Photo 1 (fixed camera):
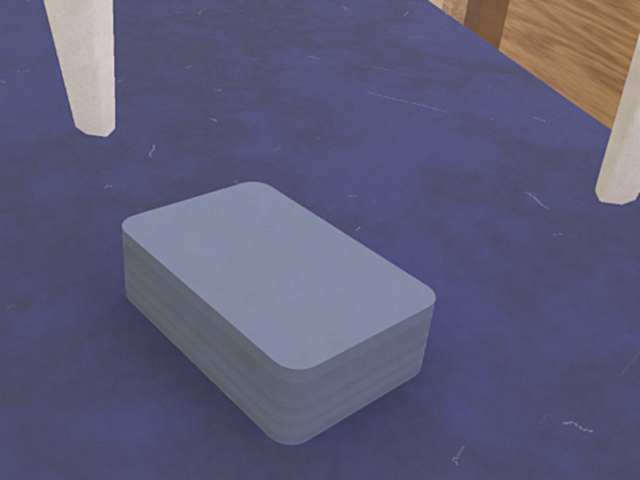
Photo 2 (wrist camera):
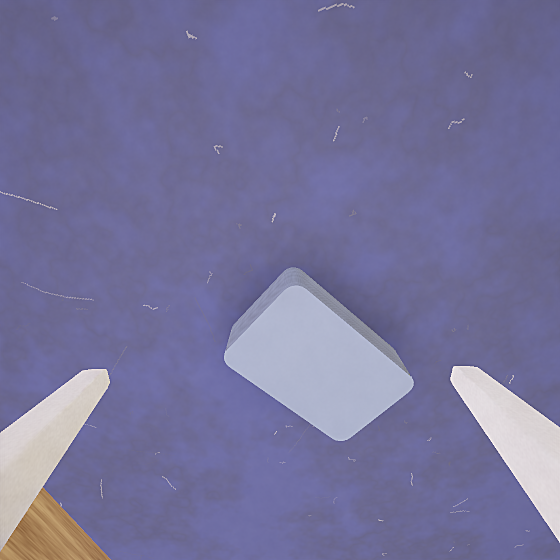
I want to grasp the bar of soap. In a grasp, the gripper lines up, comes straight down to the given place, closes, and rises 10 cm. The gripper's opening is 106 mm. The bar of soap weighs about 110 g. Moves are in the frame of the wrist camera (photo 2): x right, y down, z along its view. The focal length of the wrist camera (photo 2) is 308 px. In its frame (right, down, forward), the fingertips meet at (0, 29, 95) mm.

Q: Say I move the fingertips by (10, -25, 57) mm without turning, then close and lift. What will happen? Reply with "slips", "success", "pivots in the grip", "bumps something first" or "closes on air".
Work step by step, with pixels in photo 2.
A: Open fingertips: (192, 288) and (406, 287)
Their height above the table: 16 mm
Way in: clear.
The fingers overlap it by 10 mm from their tips.
They meet a corner or a slope.
That's too steep for friction to hold.
Answer: slips
